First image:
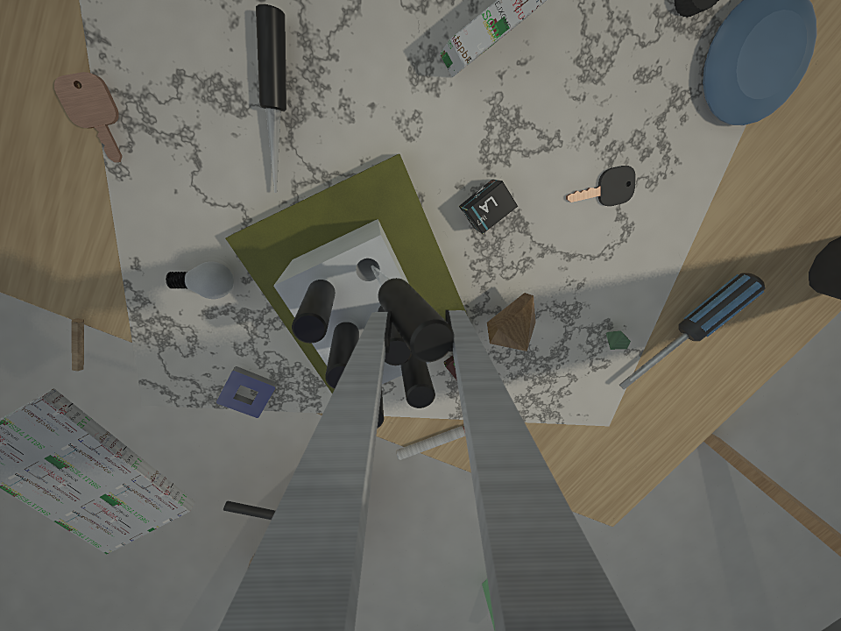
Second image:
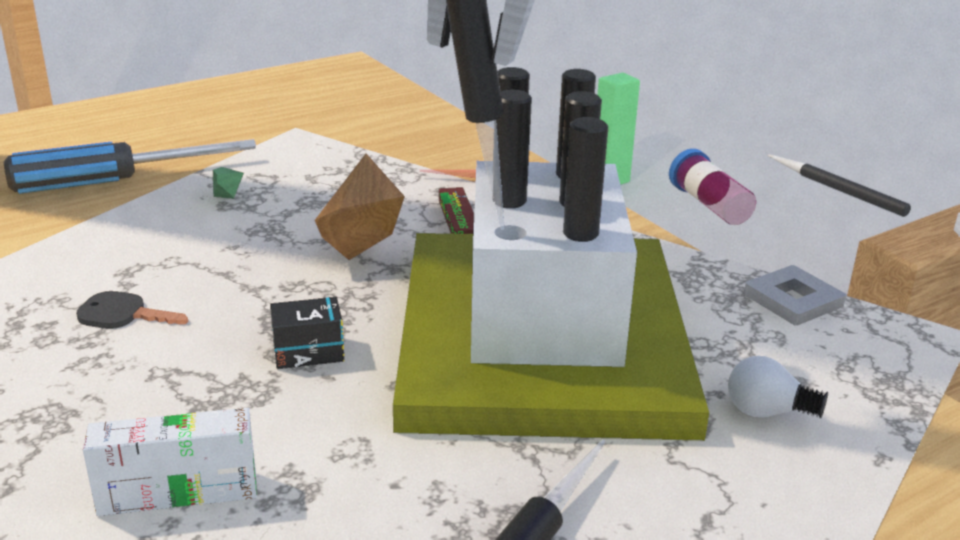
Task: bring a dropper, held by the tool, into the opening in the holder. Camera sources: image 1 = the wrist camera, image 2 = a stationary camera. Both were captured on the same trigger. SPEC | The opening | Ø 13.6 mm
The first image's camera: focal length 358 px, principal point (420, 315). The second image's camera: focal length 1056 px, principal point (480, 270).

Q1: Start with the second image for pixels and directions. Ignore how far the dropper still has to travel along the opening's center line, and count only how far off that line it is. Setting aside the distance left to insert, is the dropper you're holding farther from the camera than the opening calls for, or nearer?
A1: Nearer

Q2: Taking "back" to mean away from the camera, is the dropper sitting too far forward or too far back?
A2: too far forward

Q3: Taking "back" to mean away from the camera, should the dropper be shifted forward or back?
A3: back

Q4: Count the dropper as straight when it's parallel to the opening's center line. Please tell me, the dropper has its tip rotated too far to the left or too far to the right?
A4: Too far to the right.

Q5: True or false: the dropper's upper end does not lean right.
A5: true

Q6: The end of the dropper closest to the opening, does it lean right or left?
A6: It leans right.

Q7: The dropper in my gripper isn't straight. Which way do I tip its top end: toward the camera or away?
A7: Toward the camera.

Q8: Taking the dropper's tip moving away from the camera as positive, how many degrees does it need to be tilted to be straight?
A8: 3°

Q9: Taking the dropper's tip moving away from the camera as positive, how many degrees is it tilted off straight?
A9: -3°

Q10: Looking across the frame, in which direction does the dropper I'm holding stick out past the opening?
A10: To the left.

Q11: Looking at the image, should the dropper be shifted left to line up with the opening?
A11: No
